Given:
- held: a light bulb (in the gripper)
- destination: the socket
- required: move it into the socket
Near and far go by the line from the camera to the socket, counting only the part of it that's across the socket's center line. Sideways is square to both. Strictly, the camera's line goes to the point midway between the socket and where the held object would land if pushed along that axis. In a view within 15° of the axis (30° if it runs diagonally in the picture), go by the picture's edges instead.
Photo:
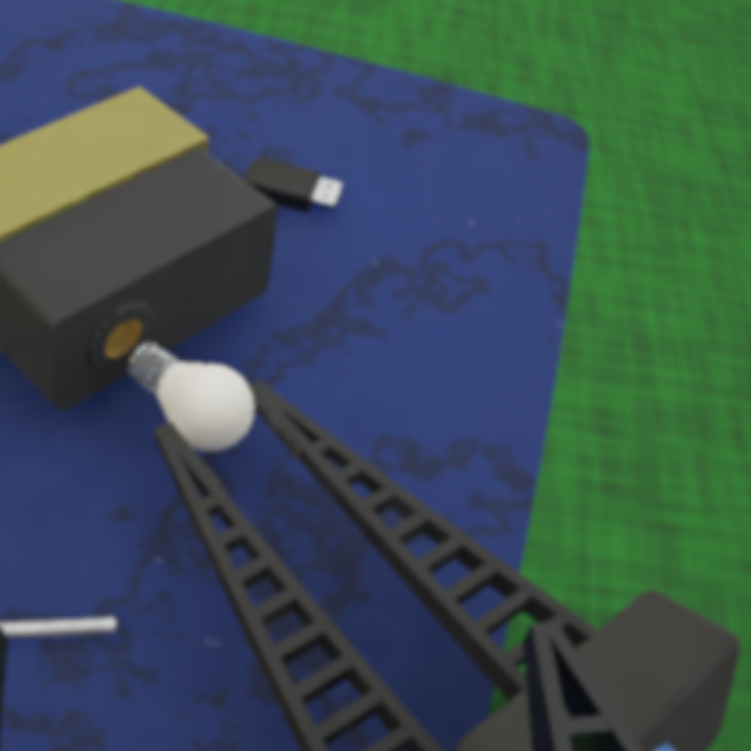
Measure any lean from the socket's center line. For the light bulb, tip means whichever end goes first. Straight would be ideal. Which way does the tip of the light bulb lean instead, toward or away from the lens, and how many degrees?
Toward the lens, 4.4°

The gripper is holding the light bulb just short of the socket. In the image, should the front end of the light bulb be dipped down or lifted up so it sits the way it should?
up

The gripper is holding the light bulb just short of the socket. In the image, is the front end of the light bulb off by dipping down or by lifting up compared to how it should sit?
down

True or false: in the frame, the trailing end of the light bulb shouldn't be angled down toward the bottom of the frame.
False
